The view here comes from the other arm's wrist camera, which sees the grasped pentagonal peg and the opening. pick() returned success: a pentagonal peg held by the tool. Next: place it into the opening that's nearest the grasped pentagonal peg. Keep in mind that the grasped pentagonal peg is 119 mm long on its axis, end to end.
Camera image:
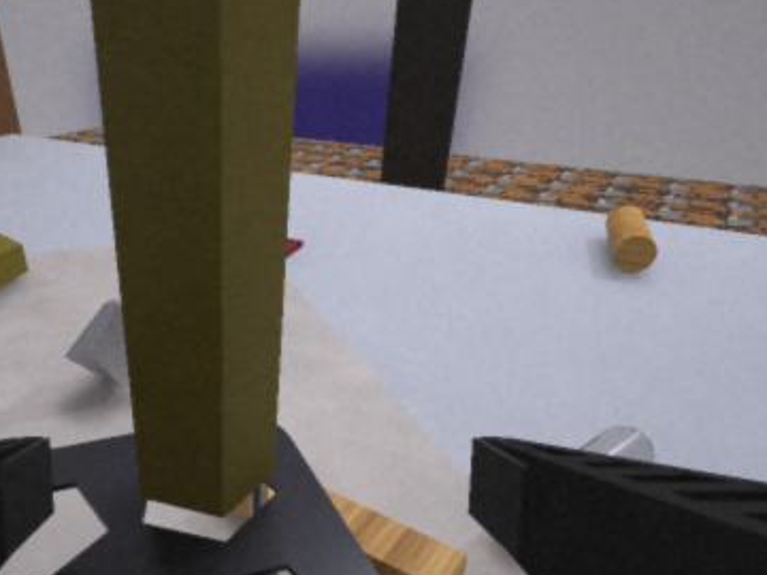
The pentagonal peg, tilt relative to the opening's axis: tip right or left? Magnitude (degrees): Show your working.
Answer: Tip at [204, 476]
50 mm back along its center line: [198, 239]
If it were straight, that would be at [184, 241]
The difference has a component of 13.8 px right
At about 6.12 px/mm, that's 13.8 / 6.12 = 2.3 mm
Its tail end leans asin(2.3 / 50) = 3° that way, so its tip points left
Answer: left, 3°

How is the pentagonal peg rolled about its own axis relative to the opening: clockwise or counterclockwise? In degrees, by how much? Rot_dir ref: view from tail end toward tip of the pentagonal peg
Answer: 0°

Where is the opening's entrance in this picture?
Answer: [206, 491]

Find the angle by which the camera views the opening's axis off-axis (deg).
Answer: 49°

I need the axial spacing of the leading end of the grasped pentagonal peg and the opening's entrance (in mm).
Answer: 3.8 mm

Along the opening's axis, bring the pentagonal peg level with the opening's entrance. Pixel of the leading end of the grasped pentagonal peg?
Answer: [205, 489]
